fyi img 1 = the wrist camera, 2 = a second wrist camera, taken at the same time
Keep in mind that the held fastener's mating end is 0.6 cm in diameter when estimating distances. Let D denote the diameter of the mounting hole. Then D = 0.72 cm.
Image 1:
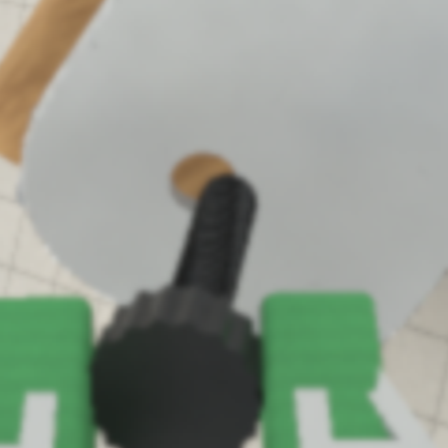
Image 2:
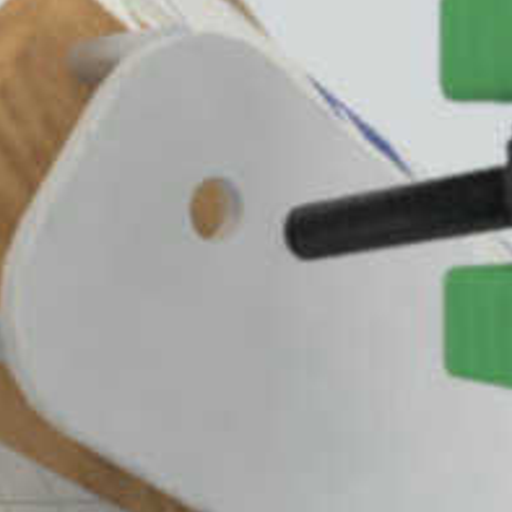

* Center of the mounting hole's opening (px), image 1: (203, 183)
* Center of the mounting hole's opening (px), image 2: (217, 209)
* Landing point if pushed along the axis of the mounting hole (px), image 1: (226, 154)
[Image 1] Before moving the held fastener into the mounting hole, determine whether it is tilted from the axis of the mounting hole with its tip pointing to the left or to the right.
Right
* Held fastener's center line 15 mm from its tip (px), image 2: (410, 214)
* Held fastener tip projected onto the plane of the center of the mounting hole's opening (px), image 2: (241, 231)
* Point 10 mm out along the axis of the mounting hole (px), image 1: (204, 228)
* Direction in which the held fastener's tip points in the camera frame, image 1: [0.16, -0.37, 0.92]
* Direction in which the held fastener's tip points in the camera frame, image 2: [-0.71, 0.14, 0.69]
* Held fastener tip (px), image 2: (302, 233)
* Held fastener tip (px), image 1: (228, 199)
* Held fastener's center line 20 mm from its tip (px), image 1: (201, 295)
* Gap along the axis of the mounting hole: 10 mm
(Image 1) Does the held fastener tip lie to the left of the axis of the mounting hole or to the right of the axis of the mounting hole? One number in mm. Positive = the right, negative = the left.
3
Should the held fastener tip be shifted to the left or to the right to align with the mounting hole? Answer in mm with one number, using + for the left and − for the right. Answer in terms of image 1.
3
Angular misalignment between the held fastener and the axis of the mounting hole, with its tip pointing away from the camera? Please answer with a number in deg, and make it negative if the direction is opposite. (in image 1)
2
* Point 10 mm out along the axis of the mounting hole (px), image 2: (277, 210)
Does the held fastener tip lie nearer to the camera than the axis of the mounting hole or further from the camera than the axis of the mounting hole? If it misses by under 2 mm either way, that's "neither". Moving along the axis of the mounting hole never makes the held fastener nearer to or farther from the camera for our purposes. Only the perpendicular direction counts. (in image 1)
Nearer
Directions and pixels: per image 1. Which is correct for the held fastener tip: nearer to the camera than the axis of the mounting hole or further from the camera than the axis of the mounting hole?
Nearer
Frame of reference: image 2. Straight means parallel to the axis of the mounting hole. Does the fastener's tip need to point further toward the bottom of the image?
No
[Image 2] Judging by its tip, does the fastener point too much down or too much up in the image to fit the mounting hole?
down
